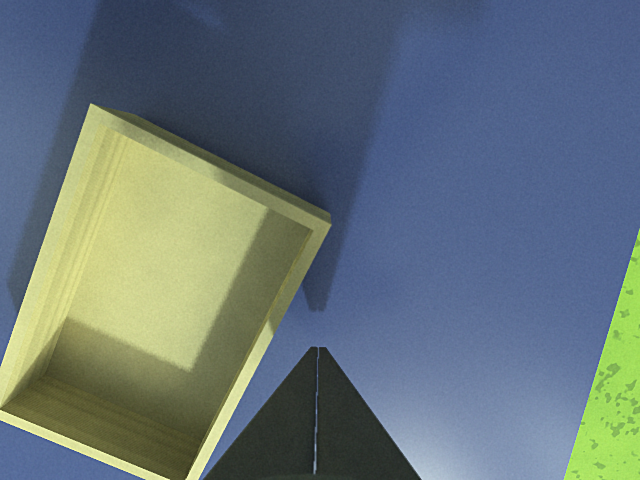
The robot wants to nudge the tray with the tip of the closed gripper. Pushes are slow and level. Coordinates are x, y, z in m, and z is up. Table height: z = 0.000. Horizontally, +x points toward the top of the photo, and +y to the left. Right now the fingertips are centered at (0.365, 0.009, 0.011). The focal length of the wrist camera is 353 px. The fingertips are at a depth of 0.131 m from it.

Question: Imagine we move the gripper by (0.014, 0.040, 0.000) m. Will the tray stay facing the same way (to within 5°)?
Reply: Yes.

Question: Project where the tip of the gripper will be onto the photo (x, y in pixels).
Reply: (207, 322)

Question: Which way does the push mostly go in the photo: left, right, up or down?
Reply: left

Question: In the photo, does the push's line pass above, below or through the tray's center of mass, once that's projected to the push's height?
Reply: Through it
